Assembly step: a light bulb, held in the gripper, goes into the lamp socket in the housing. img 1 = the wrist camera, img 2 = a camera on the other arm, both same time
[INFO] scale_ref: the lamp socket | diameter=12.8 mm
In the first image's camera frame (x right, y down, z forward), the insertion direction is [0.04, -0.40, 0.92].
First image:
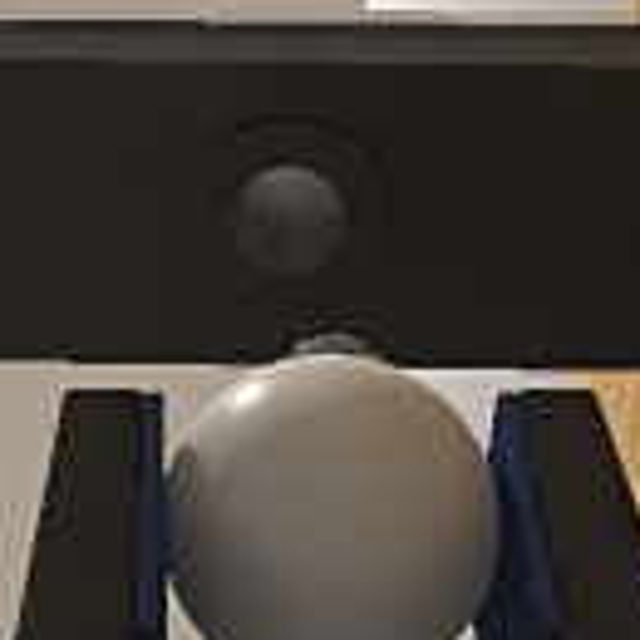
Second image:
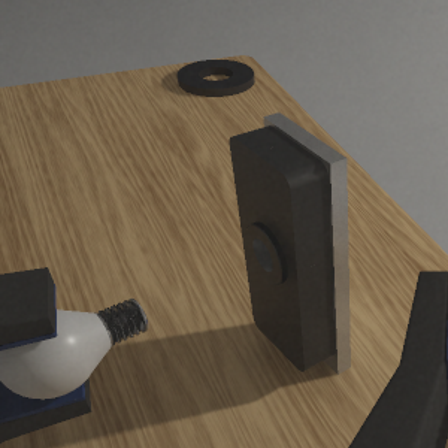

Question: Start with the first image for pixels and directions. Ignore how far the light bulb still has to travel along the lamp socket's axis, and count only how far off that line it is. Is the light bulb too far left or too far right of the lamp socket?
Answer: right
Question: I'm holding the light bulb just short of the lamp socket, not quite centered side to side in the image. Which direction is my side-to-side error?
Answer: Rightward.
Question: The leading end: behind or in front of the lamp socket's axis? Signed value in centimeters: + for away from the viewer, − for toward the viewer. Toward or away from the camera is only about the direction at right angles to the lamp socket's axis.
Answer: 0.17
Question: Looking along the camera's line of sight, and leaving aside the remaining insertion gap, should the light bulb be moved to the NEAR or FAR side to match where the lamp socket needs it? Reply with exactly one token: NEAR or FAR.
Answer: NEAR
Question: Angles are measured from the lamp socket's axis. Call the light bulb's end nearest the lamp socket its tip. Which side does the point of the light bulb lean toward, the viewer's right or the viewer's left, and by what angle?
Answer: The viewer's right, 3°
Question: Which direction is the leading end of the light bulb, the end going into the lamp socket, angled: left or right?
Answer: right
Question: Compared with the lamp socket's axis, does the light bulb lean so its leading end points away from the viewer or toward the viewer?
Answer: away
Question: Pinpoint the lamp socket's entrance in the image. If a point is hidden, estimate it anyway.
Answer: (288, 221)
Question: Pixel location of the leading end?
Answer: (335, 394)
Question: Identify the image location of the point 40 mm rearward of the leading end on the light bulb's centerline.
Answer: (325, 602)
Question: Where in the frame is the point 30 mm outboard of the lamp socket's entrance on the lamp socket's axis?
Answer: (291, 323)
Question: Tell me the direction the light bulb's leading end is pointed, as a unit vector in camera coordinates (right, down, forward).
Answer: [0.09, -0.34, 0.94]
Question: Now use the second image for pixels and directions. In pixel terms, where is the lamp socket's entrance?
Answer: (262, 255)
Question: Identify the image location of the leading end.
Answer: (139, 314)
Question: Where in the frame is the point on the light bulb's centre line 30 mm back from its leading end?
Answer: (37, 358)
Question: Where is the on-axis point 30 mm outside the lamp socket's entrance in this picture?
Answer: (180, 290)
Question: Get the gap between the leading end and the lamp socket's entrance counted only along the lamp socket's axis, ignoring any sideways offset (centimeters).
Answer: 4.34 cm
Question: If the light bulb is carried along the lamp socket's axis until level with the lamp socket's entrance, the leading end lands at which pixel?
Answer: (261, 262)
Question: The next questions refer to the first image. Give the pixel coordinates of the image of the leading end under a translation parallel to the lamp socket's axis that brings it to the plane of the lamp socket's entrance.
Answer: (323, 232)
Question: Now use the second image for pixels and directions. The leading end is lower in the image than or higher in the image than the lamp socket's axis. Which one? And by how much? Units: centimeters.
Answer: lower, 0.21 cm
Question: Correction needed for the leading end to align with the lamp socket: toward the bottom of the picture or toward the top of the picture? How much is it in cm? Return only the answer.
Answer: up, 0.21 cm
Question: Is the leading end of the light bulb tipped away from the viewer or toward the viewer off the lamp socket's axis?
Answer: away
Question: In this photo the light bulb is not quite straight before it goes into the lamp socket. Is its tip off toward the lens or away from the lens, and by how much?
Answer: Away from the lens, 5°
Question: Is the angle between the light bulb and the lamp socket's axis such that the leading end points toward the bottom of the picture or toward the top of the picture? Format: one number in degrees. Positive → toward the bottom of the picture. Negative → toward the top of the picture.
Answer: 0
